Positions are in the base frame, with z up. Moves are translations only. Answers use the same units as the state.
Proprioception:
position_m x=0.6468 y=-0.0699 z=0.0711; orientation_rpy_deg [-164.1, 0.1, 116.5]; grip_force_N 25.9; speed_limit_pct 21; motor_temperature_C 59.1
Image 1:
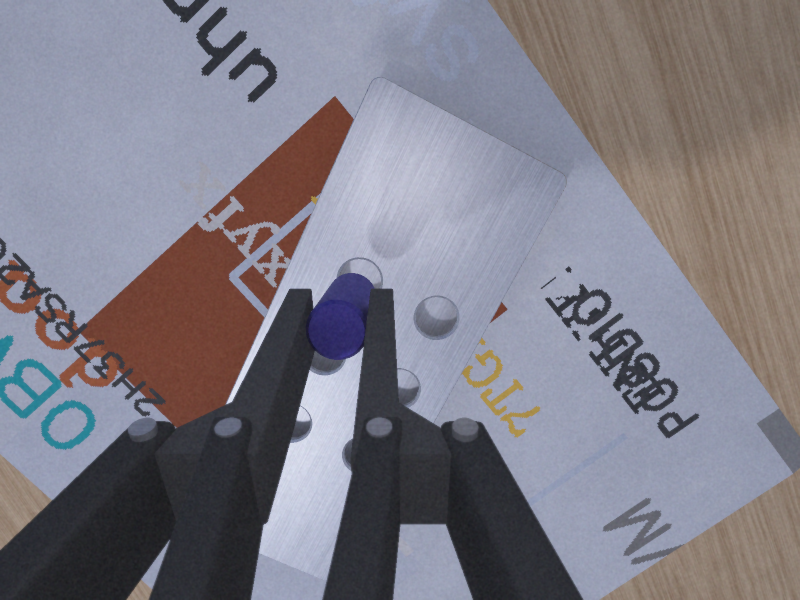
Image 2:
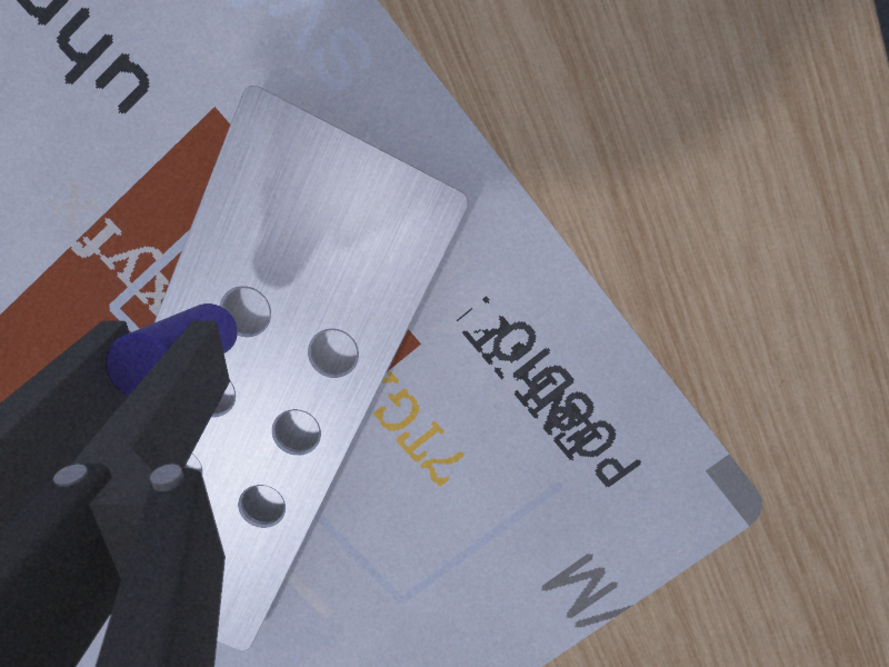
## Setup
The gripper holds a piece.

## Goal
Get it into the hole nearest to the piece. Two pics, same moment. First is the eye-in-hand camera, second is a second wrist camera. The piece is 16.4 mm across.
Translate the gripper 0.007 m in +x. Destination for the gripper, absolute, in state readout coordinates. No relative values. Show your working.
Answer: Now at x=0.6468 y=-0.0699 z=0.0711
Move by x=0.0070 y=0.0000 z=0.0000
x: 0.6468 + 0.0070 = 0.6538
y: -0.0699 + 0.0000 = -0.0699
z: 0.0711 + 0.0000 = 0.0711
=> x=0.6538 y=-0.0699 z=0.0711
